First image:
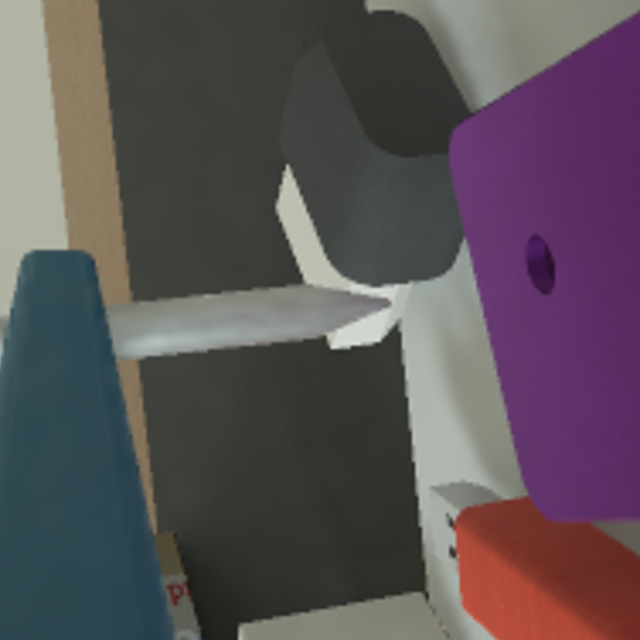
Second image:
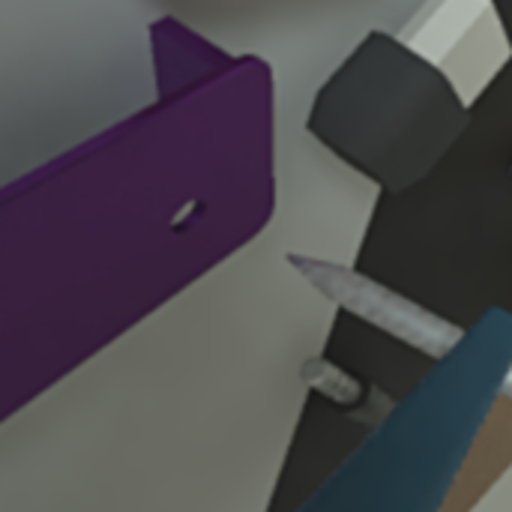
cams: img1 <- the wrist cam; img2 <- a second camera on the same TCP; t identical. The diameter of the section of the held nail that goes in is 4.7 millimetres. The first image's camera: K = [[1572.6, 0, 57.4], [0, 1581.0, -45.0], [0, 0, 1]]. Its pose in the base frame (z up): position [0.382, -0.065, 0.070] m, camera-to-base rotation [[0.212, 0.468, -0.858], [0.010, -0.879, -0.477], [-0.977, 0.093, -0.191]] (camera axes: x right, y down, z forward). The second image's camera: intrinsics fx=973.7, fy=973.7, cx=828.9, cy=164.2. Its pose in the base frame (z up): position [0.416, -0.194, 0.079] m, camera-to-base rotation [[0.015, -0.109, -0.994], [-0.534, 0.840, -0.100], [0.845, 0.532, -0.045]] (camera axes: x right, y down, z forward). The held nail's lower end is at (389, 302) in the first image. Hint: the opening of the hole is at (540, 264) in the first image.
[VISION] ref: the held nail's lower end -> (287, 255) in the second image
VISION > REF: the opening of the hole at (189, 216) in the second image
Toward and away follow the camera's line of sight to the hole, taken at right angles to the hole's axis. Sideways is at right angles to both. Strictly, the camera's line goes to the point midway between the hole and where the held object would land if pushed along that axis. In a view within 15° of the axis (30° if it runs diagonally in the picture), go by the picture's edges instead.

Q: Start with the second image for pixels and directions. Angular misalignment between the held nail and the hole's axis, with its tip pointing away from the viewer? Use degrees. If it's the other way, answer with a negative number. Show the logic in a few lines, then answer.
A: If it were straight, the held nail would be seen about 66° from end-on
It's seen about 71° from end-on
Its rear end leans 71 - 66 = 5° away from the viewer, so its tip points toward the viewer
So: -5
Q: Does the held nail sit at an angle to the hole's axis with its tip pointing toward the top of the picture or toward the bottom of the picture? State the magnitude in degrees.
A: Down, 4 degrees
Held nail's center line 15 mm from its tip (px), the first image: (223, 320)
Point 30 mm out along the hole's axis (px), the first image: (219, 310)
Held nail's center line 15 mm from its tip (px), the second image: (386, 309)
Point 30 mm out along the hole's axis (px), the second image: (372, 336)
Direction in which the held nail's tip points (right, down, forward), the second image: [-0.86, -0.50, -0.06]
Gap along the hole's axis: 13.8 mm
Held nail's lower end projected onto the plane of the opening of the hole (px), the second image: (203, 200)
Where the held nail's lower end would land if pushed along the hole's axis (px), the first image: (532, 282)
